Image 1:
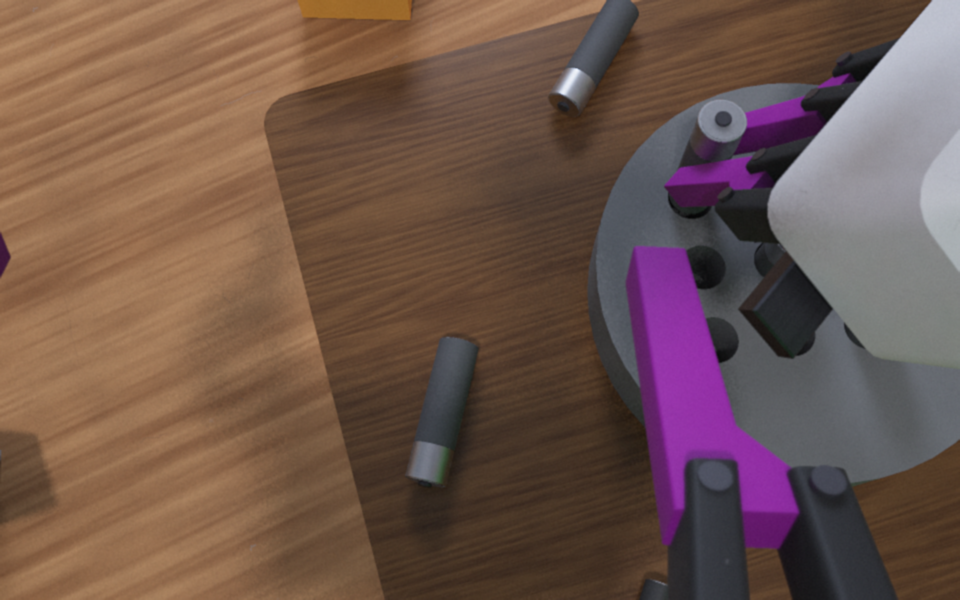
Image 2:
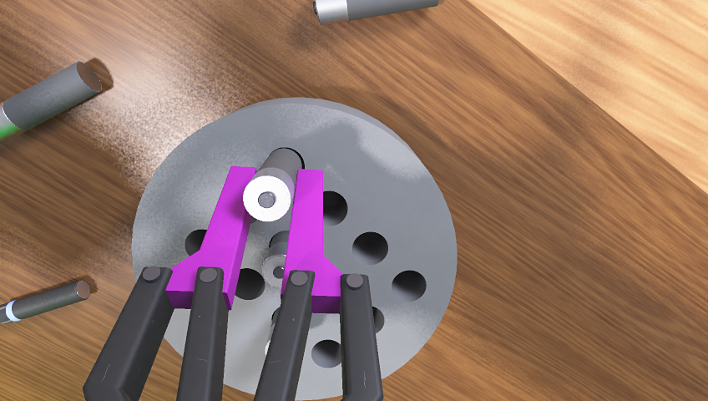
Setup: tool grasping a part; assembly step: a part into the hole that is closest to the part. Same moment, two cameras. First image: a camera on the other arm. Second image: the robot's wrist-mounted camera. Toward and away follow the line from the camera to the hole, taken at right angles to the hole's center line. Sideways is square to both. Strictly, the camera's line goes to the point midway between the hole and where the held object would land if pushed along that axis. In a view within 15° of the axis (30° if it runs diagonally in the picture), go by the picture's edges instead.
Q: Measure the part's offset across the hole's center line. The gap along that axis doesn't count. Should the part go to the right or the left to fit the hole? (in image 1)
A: It should go to the right.

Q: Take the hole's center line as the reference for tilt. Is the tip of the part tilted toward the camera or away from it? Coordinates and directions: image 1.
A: toward

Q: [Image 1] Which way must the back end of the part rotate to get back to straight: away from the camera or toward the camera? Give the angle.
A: Toward the camera, 1.7°
